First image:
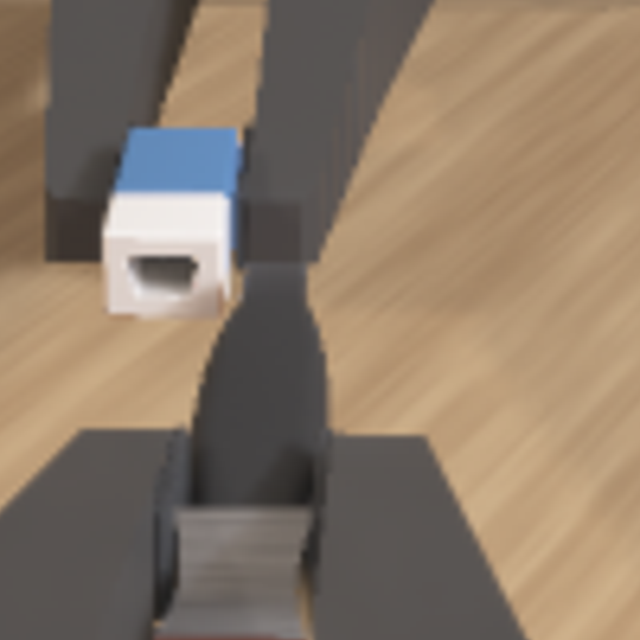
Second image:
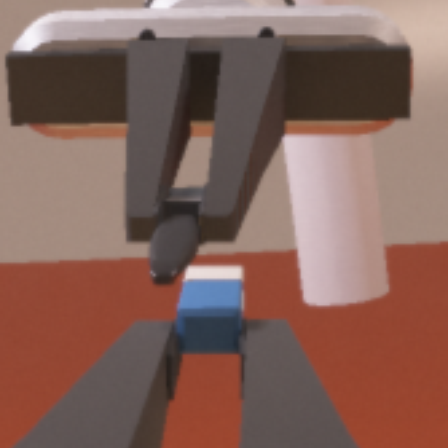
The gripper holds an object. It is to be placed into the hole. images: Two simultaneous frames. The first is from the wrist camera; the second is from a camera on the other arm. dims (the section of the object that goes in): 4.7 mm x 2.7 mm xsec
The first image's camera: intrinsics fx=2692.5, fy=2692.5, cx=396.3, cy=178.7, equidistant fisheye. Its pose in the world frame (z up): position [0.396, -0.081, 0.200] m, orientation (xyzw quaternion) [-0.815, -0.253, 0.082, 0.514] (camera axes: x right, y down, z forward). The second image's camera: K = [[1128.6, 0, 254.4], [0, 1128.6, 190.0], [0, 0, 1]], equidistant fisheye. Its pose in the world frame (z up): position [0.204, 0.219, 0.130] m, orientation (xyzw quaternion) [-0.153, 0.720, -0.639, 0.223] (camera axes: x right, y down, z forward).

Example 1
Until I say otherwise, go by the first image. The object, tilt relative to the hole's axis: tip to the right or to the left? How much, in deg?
0°

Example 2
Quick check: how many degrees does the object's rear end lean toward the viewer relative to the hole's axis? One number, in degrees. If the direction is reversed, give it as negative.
0

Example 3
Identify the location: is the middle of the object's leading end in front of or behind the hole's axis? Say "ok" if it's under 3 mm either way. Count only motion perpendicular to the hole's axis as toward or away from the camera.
ok

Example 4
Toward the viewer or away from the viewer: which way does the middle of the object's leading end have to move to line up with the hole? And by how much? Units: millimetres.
Away, 2.2 mm

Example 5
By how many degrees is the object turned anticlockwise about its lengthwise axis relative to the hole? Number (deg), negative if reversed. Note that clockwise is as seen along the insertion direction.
0

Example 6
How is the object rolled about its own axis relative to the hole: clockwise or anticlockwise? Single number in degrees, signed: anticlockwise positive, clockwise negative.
0
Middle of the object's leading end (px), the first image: (278, 271)
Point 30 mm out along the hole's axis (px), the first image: (126, 461)
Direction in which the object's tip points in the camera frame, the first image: [0.00, -0.36, 0.93]
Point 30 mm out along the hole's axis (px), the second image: (222, 242)
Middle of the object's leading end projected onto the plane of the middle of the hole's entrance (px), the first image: (278, 267)
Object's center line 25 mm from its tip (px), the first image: (261, 421)
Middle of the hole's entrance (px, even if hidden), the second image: (215, 286)
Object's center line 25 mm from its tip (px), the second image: (175, 243)
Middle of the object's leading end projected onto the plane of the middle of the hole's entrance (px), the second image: (162, 281)
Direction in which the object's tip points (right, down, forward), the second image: [-0.01, 0.19, -0.98]
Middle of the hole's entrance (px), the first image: (162, 277)
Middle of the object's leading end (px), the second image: (162, 280)
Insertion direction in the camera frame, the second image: [-0.01, 0.19, -0.98]
